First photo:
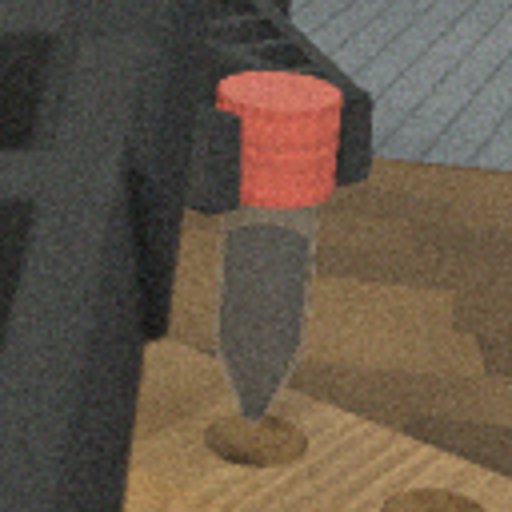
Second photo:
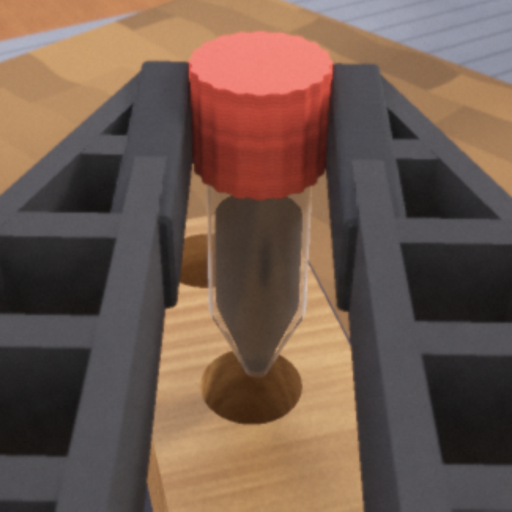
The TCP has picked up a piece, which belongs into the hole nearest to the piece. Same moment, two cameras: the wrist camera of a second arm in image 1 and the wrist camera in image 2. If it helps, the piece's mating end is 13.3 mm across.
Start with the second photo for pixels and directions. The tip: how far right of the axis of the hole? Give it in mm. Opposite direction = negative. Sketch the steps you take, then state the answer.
Tip at (256, 368), hole at (251, 384)
Gap along the axis ≈ 3.5 mm
Pushed straight in, it lands at (256, 386)
Its miss has a component of 5.0 px right
Scale that way ≈ 6.82 px/mm
Offset = 5.0 / 6.82 = 0.7 mm
Final answer: 0.7
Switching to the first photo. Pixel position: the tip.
(252, 418)
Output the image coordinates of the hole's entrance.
(255, 439)
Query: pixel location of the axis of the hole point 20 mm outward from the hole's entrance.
(266, 312)
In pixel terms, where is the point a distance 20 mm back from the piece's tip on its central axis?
(263, 289)
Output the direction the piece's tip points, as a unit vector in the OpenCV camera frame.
[-0.09, 0.96, 0.26]
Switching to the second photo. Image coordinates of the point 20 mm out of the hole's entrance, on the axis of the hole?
(252, 278)
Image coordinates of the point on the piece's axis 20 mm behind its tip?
(258, 260)
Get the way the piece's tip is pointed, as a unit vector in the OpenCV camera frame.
[0.00, 0.86, 0.51]
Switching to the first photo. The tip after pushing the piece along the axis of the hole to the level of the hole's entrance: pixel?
(250, 440)
